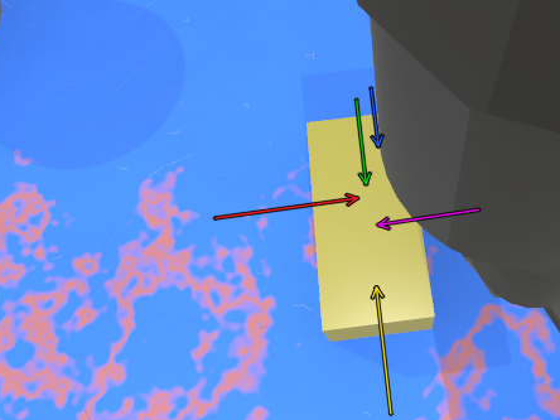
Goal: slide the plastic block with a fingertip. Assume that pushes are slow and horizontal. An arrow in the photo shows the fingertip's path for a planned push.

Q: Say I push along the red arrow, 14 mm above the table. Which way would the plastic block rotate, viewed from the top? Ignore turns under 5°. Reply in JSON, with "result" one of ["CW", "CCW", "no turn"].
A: {"result": "CW"}

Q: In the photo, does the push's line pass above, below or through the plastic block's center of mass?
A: Above it

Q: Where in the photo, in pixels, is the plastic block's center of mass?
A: [368, 224]

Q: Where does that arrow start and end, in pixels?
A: From [215, 218] to [357, 198]
